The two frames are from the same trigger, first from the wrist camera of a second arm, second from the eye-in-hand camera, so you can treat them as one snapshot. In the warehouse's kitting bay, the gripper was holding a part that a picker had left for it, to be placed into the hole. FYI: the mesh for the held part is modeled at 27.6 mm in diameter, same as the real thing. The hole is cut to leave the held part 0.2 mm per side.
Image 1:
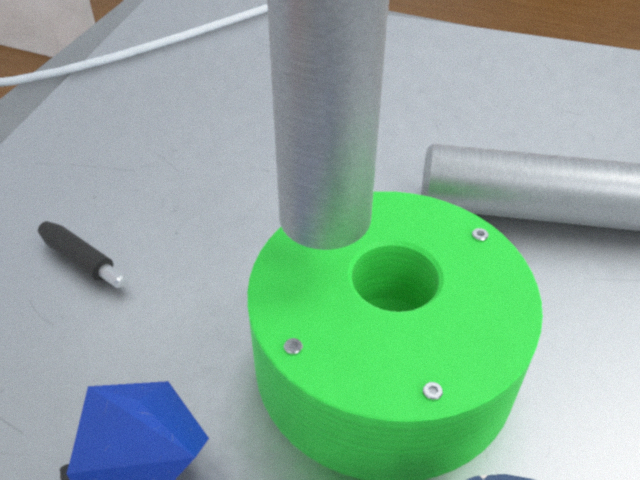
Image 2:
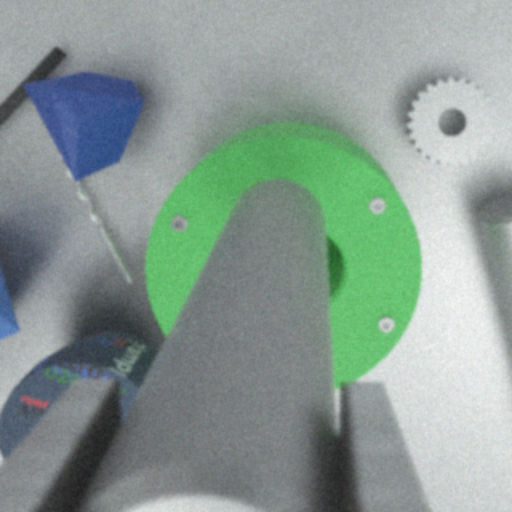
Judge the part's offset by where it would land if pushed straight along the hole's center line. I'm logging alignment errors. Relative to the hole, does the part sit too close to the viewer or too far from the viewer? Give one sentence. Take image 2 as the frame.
It sits too close to the viewer.

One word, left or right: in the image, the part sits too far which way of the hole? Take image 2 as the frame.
left
